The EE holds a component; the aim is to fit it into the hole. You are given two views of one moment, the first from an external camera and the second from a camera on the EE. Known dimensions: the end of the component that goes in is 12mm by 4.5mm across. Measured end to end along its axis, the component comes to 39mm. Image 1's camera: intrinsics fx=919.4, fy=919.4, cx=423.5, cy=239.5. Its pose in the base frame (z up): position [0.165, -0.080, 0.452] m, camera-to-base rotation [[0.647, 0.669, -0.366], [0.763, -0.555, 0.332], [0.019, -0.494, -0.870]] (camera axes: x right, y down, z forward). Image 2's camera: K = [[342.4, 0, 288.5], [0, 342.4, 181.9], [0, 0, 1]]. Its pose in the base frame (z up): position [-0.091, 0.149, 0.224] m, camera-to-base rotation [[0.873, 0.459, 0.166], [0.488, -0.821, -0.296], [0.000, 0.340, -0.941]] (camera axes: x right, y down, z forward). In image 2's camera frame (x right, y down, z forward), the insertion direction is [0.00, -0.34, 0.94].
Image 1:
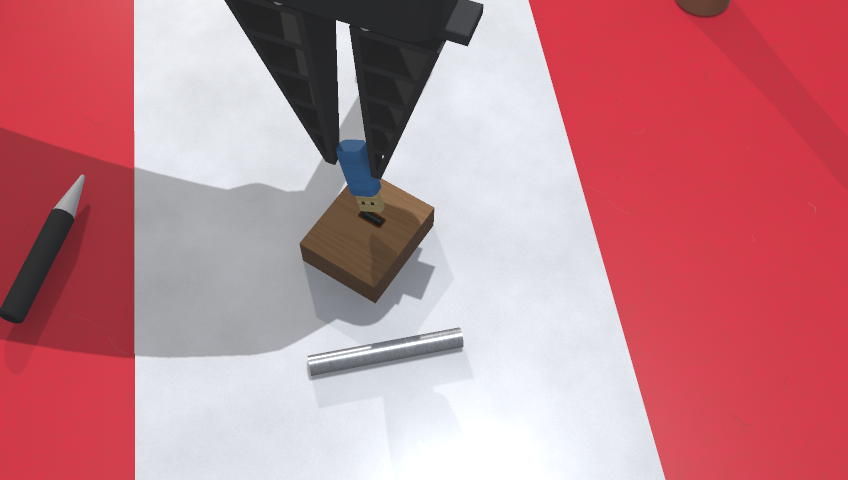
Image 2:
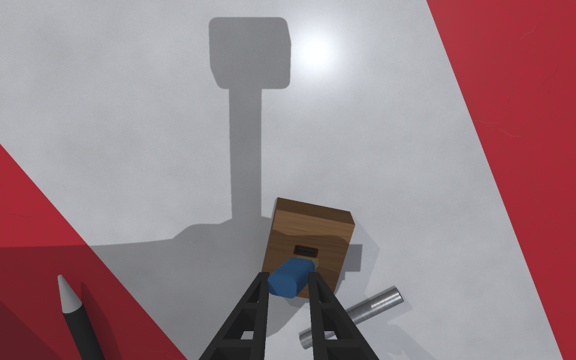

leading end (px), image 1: [372, 209]
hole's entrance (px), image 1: [371, 217]
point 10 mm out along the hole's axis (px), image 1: [371, 207]
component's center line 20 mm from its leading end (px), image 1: [361, 177]
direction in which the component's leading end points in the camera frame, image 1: [0.24, 0.75, 0.62]
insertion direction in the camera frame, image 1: [-0.02, 0.49, 0.87]
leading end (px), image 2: [308, 260]
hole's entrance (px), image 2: [305, 251]
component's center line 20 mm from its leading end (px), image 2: [296, 272]
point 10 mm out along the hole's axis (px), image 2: [306, 261]
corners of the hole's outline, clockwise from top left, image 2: [296, 246], [317, 249], [315, 256], [294, 253]
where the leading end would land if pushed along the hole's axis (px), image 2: [307, 251]
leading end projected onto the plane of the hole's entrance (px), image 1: [373, 218]
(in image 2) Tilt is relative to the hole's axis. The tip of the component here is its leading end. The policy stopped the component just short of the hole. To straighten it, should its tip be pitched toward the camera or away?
Its tip should be pitched toward the camera.
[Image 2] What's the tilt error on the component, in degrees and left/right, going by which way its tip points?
19° right
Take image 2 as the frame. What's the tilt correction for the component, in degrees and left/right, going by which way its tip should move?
19° left
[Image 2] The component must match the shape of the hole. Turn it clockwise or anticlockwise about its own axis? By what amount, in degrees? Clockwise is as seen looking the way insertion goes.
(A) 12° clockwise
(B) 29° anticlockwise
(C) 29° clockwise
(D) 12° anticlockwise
A
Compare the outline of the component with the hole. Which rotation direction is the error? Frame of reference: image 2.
Counterclockwise
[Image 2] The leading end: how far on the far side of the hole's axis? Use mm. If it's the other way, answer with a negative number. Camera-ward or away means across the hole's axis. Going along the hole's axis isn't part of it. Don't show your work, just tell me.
+0.3
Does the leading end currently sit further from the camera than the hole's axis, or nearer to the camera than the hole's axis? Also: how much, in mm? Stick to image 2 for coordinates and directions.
0.3 mm further
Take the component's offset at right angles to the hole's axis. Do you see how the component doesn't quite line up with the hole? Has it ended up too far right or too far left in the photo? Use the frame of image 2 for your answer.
It's ended up too far right.
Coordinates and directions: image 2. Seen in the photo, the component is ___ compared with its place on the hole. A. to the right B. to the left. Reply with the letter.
A
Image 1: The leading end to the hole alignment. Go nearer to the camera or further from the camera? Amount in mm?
0.6 mm further
